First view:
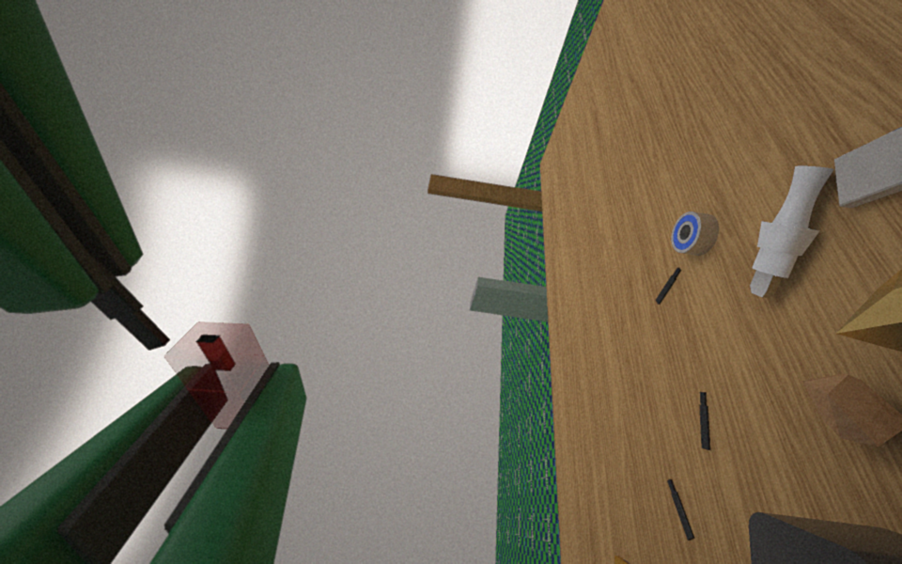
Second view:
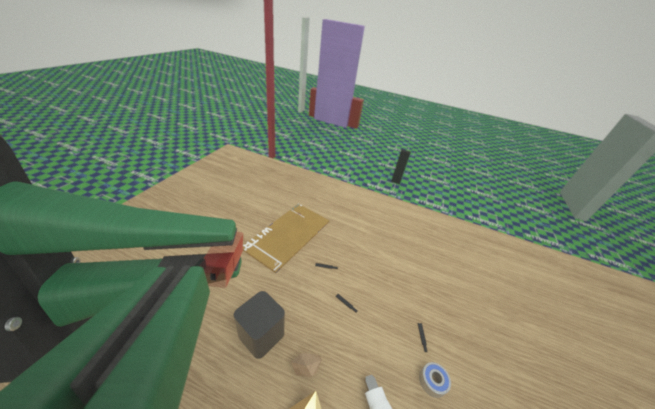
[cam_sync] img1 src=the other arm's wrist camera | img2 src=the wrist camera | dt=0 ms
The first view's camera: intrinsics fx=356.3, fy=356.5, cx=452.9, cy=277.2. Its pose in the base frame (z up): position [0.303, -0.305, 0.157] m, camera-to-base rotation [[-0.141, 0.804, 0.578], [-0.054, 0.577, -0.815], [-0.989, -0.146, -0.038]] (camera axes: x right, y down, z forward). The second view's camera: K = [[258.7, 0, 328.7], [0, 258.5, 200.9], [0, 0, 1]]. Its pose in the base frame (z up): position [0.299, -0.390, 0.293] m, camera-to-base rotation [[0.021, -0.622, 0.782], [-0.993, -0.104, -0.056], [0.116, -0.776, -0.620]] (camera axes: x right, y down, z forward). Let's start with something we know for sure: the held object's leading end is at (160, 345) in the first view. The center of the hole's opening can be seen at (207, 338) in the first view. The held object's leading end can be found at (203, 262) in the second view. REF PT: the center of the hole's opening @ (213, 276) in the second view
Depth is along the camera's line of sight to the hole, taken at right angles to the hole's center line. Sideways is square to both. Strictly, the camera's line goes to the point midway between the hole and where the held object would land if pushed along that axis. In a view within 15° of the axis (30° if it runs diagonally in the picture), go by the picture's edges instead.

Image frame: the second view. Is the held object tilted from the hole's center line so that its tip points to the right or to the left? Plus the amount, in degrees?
6° right

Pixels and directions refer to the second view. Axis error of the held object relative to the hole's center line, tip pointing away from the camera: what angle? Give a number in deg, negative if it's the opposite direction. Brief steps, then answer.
If it were straight, the held object would be seen about 48° from end-on
It's seen about 35° from end-on
Its tail end leans 48 - 35 = 13° nearer to the camera, so its tip points further from the camera
=> 13

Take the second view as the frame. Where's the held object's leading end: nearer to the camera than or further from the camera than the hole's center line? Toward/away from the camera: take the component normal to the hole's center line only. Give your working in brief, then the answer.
The second view: tip at (203, 262), hole at (213, 276)
The first view: tip at (160, 345), hole at (207, 338)
Let g be the gap along the axis, d the offset away from the second view's camera, and s the offset to the right in the second view
s ≈ -5.7 mm
In the second view it looks -3.4 mm out along the axis: 0.76 g + 0.65 d + 0.02 s = -3.4
In the first view it looks 2.7 mm out along the axis: 0.83 g - 0.54 d + 0.15 s = 2.7
Solving: g = 0.6 mm, d = -5.7 mm
=> nearer
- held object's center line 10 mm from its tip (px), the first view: (119, 305)
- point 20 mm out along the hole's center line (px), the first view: (155, 251)
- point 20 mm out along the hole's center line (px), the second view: (189, 321)
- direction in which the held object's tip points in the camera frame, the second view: [-0.05, -0.25, 0.97]
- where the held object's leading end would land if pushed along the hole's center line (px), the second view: (204, 261)
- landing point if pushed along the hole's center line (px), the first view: (161, 347)

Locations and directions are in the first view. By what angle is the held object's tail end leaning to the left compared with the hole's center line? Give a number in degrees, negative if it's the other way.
8

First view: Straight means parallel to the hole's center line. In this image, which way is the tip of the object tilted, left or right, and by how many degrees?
Right, 8 degrees

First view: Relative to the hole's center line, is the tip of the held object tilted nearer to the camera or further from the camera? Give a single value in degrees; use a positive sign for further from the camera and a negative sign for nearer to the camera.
-12

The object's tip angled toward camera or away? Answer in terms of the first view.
toward
